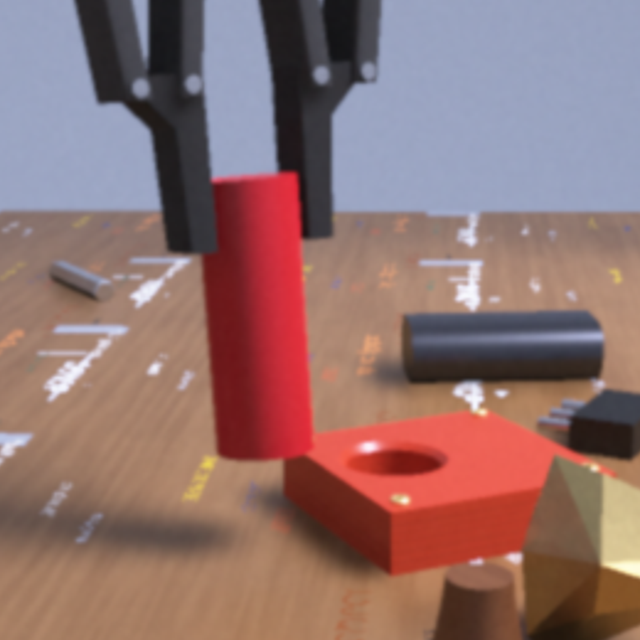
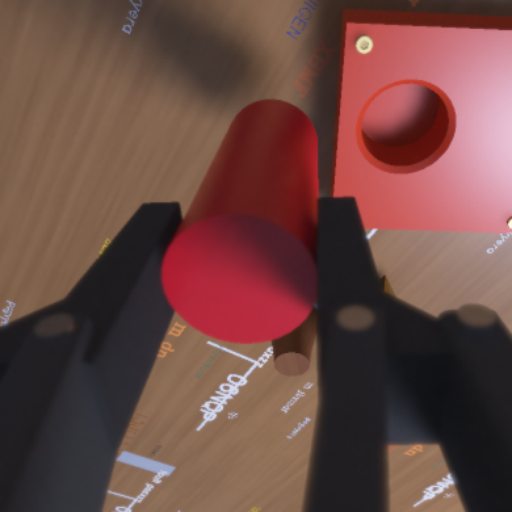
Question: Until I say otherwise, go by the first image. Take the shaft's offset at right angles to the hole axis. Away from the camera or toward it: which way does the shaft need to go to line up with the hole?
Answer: away

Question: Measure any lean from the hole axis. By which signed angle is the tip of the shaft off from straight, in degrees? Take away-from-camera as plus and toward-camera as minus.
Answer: -5°

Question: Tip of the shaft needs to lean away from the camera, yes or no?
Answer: Yes

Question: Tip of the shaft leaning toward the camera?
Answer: Yes

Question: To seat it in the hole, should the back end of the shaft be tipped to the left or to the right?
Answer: right

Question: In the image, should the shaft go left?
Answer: No

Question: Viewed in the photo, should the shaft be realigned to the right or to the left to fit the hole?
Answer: Right

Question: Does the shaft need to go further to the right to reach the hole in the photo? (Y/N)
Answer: Y
